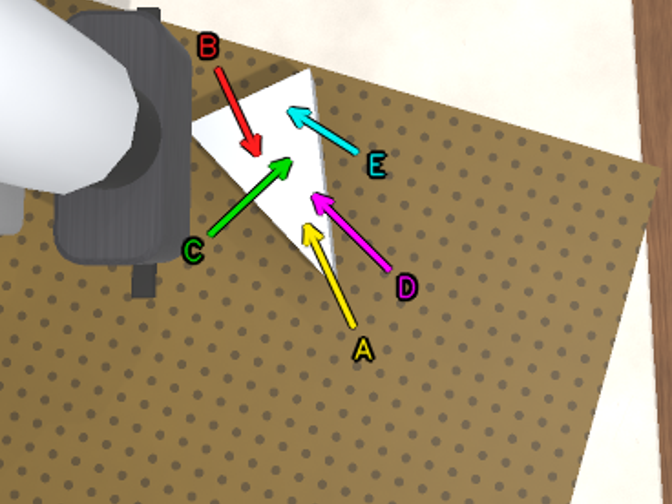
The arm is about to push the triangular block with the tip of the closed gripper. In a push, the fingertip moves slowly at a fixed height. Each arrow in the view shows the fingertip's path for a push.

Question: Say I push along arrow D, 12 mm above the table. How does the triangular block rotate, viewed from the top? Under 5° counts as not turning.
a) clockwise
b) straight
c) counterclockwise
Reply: a
